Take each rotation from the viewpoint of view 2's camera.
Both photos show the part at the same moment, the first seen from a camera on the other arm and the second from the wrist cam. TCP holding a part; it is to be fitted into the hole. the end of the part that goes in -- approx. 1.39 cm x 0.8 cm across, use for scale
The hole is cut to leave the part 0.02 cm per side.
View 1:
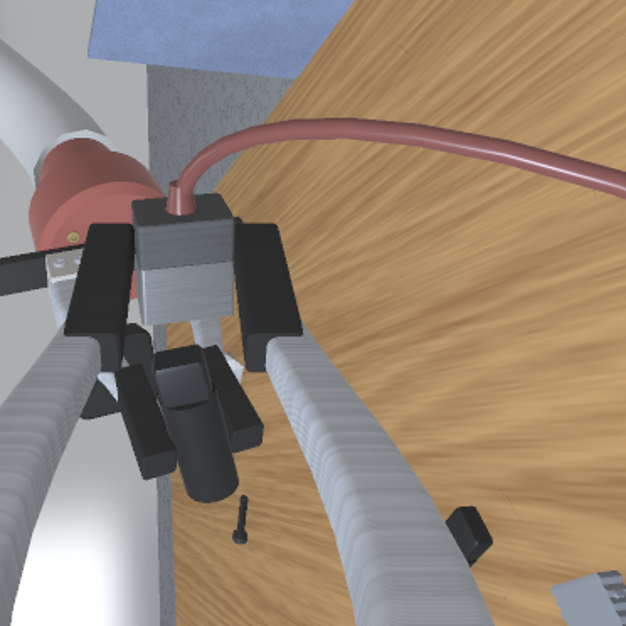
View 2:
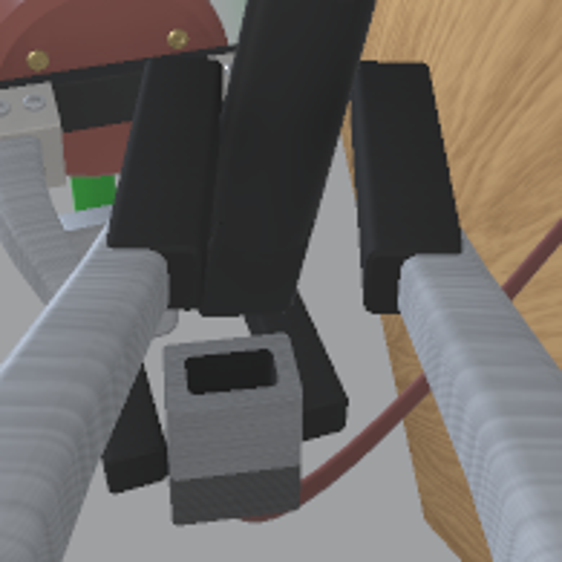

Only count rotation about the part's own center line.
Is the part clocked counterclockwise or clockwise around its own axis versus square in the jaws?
counterclockwise
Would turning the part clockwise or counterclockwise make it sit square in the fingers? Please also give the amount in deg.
18 degrees clockwise
